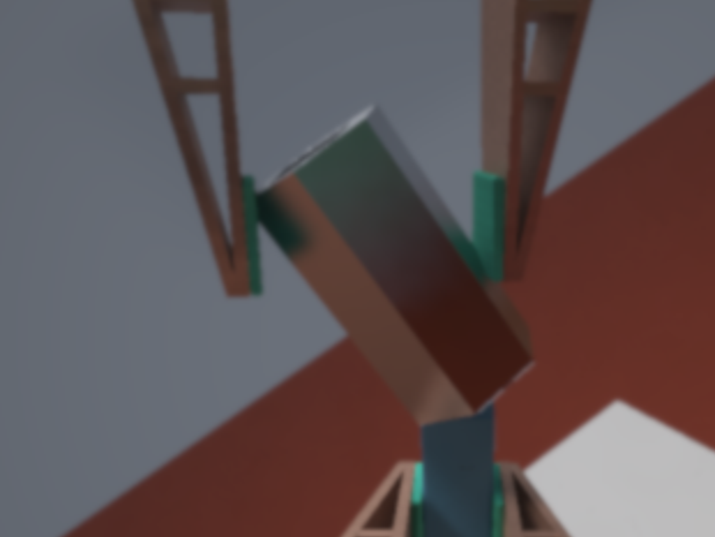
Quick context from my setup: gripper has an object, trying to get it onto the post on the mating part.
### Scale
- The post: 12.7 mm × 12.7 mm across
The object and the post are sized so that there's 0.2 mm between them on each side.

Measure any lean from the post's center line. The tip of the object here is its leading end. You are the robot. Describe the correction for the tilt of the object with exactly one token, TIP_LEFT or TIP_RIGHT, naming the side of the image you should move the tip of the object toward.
TIP_LEFT
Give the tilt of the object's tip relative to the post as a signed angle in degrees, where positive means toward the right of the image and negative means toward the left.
+33.7°
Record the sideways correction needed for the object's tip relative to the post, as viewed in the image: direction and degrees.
Left, 33.7°
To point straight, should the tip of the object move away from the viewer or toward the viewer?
toward
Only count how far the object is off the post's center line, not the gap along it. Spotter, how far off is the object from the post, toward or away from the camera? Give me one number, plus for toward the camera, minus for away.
+3.0 mm
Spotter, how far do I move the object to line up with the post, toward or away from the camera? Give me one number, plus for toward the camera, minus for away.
-3.0 mm
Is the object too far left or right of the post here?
right
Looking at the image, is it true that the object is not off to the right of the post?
No
